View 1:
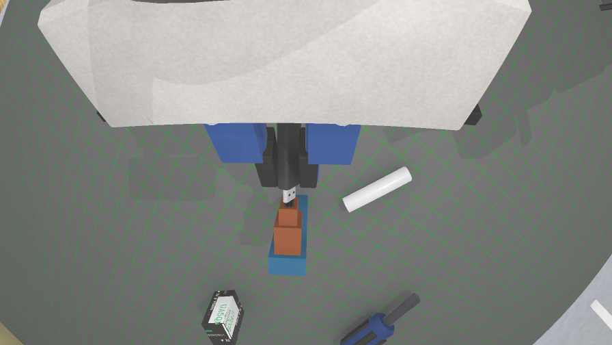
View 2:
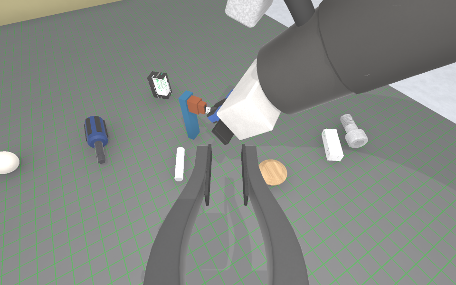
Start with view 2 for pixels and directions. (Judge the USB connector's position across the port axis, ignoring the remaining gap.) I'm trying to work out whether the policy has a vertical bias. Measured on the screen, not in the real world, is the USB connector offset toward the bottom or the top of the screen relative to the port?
Bottom
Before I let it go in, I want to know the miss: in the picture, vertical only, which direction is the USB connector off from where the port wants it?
Down
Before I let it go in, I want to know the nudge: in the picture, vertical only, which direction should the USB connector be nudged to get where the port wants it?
Up
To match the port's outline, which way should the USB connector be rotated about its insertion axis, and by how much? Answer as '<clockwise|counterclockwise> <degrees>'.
counterclockwise 29
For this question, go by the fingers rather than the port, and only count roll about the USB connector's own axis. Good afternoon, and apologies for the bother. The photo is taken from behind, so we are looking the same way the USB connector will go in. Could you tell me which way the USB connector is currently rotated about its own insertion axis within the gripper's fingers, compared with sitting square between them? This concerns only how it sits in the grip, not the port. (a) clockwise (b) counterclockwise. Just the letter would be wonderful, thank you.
a
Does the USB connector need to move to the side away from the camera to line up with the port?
No
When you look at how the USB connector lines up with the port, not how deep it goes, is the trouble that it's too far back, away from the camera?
Yes
